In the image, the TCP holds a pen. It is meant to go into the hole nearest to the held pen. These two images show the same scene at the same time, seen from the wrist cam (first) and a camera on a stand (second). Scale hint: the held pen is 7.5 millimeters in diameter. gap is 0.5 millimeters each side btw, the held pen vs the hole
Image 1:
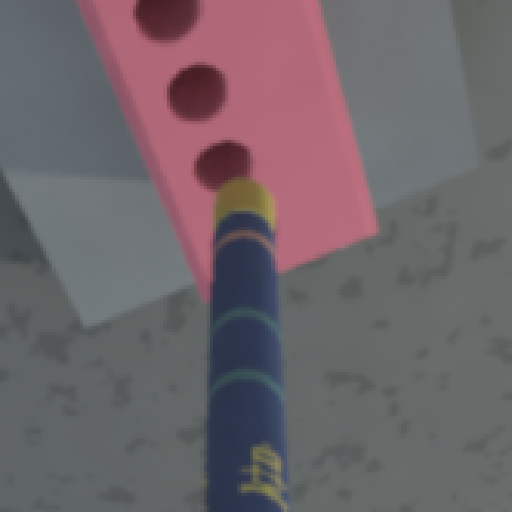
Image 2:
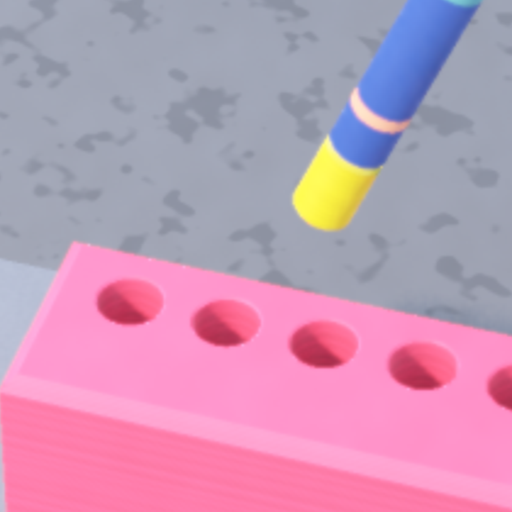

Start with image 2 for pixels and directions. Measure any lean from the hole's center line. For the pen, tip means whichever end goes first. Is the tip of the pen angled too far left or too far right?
Too far left
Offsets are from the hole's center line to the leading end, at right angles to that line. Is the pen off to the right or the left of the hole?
It's off to the left.
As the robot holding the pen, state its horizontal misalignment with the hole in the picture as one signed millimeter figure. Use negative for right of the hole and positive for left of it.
+1 mm
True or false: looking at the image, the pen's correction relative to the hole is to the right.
True
